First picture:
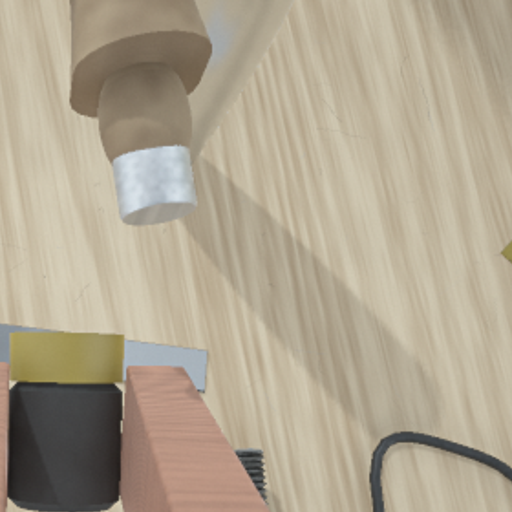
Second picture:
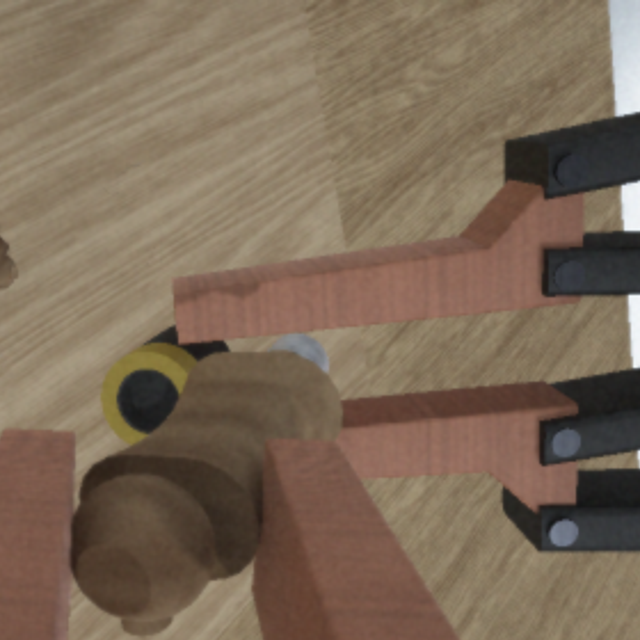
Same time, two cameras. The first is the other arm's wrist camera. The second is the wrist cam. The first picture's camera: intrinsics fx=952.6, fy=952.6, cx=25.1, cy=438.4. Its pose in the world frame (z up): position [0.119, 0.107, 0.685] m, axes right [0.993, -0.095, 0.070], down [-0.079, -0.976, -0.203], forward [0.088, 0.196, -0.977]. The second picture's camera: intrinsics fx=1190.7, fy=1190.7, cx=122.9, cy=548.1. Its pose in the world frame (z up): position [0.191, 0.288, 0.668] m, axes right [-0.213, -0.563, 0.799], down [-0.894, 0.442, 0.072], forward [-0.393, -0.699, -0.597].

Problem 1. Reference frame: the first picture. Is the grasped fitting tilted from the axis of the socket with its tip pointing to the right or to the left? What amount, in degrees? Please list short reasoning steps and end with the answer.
Tip at (158, 214)
20 mm back along its center line: (131, 37)
If it were straight, that would be at (165, 25)
The difference has a component of 32.1 px to the left
At about 9.21 px/mm, that's 32.1 / 9.21 = 3.5 mm
Its tail end leans asin(3.5 / 20) = 10° that way, so its tip points to the right
Final answer: right, 10°
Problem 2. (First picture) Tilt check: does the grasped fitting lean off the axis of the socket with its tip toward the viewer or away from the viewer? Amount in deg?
toward, 7°
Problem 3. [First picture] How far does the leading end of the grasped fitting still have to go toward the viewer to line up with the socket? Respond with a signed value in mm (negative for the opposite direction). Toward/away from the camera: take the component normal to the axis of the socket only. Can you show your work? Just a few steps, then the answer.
The first picture: tip at (158, 214), socket at (67, 334)
The second picture: tip at (299, 361), socket at (148, 401)
Let g be the gap along the axis, d the offset away from the first picture's camera, and s the offset to the right in the first picture
s ≈ 10.7 mm
In the first picture it looks 13.3 mm out along the axis: 1.0 g - 0.03 d = 13.3
In the second picture it looks -19.5 mm out along the axis: 0.4 g + 0.7 d - 0.59 s = -19.5
Solving: g = 12.5 mm, d = -26.0 mm
Final answer: -26.0
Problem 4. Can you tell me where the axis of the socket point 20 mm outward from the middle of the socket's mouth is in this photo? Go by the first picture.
(71, 187)
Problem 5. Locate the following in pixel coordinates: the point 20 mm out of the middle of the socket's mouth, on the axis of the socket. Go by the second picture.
(103, 437)
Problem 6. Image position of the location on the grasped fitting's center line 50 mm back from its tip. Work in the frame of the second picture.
(145, 543)
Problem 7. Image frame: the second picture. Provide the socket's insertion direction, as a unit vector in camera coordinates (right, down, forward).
[0.33, -0.36, 0.87]
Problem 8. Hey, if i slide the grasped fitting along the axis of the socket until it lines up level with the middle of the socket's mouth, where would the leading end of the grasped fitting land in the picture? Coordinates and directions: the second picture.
(317, 342)
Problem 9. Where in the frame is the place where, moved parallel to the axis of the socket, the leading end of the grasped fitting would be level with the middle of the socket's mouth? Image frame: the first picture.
(155, 328)
